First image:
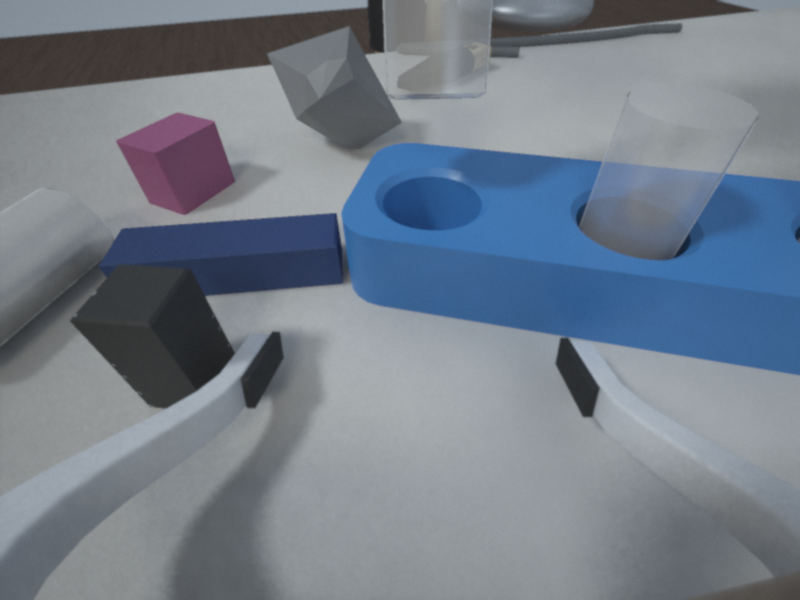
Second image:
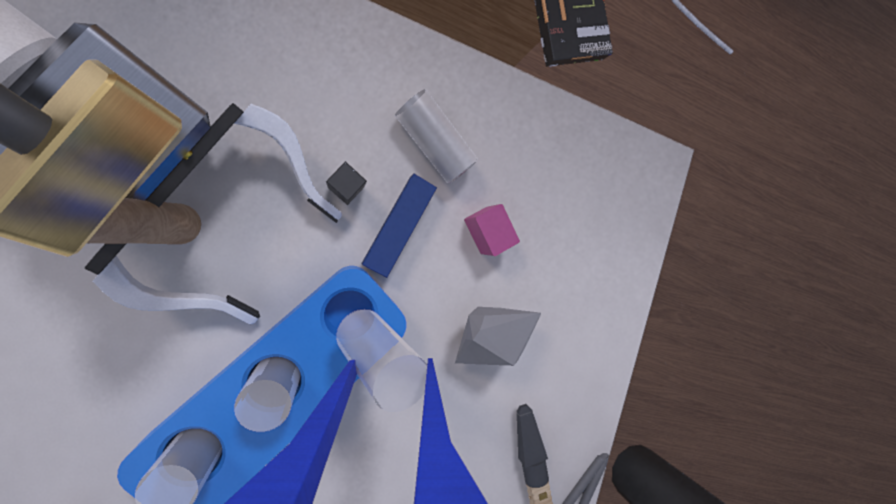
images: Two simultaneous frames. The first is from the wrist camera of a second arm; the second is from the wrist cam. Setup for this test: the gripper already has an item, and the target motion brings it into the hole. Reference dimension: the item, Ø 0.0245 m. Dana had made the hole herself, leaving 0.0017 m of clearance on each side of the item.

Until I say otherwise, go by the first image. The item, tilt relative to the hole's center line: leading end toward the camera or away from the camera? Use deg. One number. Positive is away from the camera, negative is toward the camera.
-19
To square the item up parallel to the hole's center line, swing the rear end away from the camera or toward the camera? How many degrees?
toward, 19°
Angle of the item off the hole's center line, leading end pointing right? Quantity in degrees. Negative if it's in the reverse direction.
2
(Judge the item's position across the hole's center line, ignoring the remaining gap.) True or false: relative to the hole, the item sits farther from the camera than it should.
True
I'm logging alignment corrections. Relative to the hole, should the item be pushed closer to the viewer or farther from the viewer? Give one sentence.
It should be pushed closer to the viewer.
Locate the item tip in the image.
x=436, y=98
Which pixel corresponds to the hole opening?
x=432, y=195
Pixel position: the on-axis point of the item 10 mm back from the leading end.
x=436, y=50
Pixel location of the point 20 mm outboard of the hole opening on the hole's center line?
x=435, y=123
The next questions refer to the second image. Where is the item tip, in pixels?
x=360, y=331
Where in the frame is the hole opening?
x=349, y=315
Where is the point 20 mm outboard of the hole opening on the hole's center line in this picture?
x=350, y=323
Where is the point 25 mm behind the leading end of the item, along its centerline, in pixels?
x=377, y=353
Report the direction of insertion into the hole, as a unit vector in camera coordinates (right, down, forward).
[-0.26, -0.04, 0.97]
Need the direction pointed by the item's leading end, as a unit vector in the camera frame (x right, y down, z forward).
[-0.51, -0.22, 0.83]
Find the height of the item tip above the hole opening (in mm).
23.7 mm
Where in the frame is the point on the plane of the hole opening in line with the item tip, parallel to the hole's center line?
x=358, y=321
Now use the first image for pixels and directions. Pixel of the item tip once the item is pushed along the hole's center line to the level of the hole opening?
x=432, y=184
